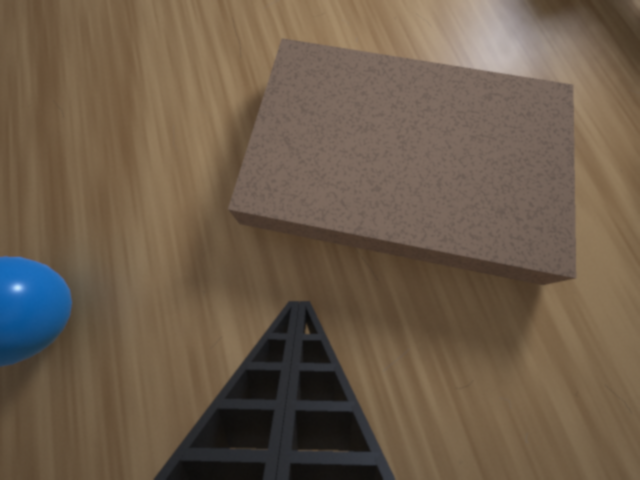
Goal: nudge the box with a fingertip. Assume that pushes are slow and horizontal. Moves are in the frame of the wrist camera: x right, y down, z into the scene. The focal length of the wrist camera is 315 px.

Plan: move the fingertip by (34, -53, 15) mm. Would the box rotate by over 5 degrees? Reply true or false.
false

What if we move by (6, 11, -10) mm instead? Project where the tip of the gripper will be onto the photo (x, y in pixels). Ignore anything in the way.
(312, 343)

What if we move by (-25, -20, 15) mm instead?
(247, 259)

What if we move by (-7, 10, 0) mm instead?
(282, 332)

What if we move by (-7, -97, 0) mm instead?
(284, 80)
